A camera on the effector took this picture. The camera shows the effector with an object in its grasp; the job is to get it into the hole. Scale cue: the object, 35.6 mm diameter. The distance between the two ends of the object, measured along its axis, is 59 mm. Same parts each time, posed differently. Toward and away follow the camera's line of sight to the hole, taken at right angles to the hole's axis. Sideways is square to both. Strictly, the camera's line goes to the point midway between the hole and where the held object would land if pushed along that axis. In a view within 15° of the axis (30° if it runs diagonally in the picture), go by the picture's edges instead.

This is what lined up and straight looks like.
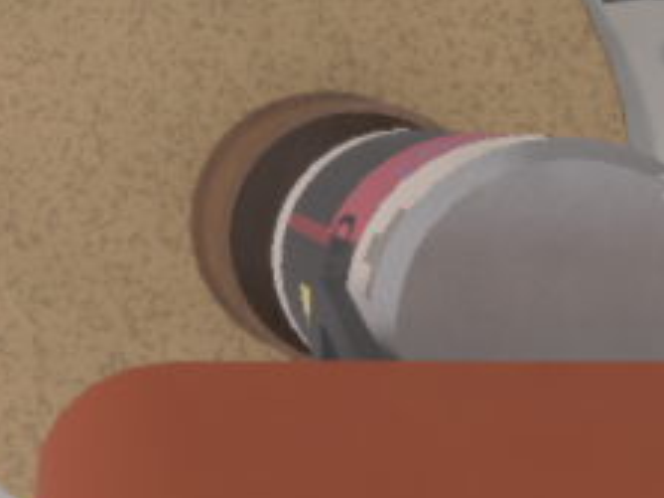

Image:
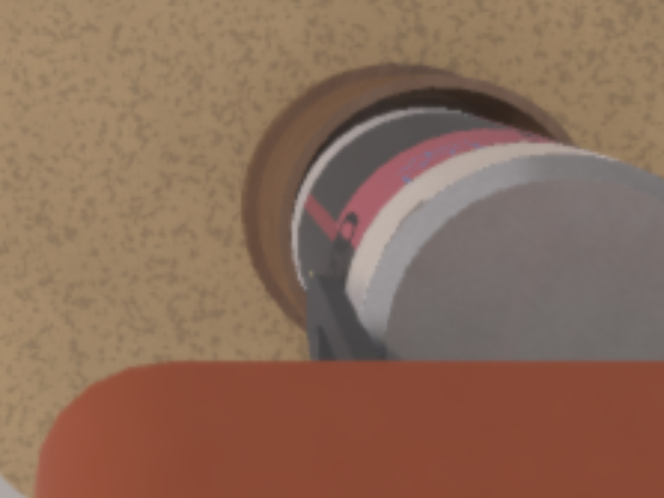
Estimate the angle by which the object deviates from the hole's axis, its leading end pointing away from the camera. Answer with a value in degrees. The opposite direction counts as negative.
1
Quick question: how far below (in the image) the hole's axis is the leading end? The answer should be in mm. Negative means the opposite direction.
1.3
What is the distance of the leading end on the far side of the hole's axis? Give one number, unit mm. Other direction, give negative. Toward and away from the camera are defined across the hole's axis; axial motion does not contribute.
-2.6
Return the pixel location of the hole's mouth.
[439, 232]
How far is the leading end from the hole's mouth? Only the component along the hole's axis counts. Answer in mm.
1.9 mm

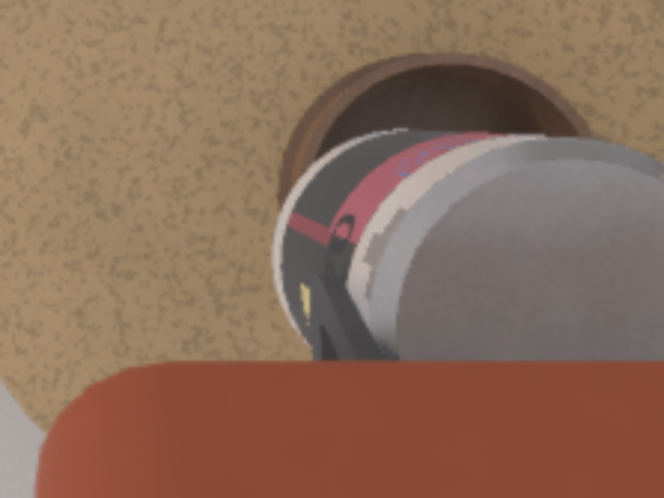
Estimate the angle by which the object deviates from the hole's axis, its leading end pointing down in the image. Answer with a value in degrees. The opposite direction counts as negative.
-2
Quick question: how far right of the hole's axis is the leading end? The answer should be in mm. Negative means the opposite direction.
-9.1
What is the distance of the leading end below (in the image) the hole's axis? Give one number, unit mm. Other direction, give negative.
7.6
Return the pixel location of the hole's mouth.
[450, 199]
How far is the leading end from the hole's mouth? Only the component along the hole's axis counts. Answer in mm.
Unclear from nearly end-on: probably 2 to 22 mm. A side view would help.
